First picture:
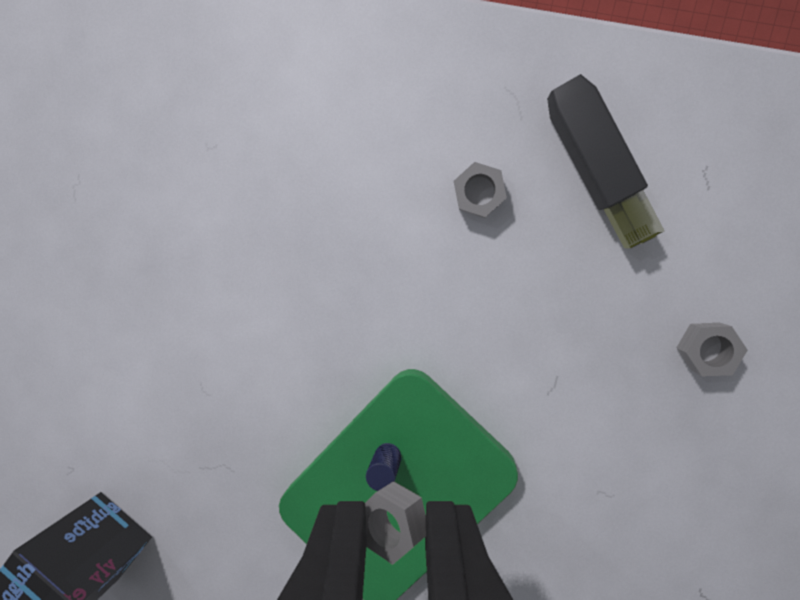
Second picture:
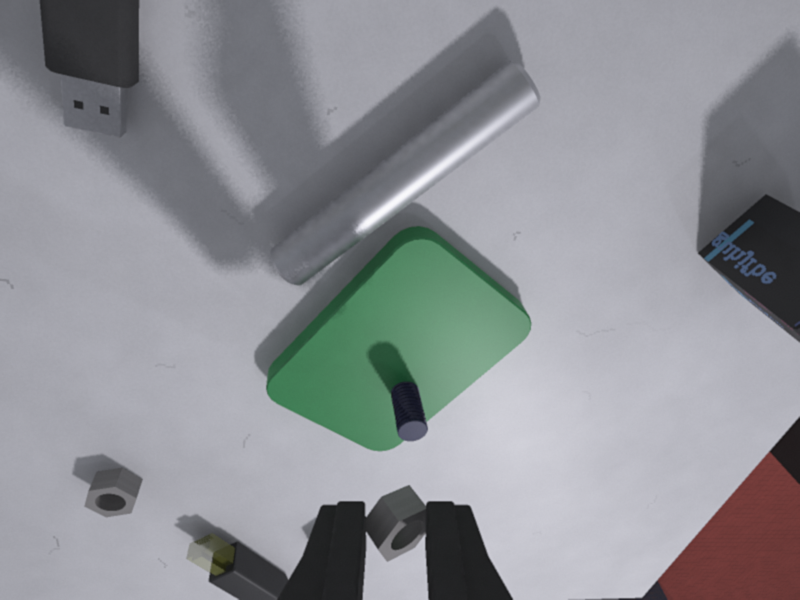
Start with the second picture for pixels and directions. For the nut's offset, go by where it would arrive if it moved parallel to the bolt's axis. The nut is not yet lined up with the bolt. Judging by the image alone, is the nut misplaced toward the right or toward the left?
Toward the left

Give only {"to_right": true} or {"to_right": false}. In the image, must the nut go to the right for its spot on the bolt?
{"to_right": true}

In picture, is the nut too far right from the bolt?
No

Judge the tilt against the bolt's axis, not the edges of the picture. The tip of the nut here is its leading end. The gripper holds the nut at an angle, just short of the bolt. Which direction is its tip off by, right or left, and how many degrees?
Left, 26 degrees

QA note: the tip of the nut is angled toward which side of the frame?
Left

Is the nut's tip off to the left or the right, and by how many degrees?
The left, 26°

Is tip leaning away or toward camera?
toward

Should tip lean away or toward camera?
away
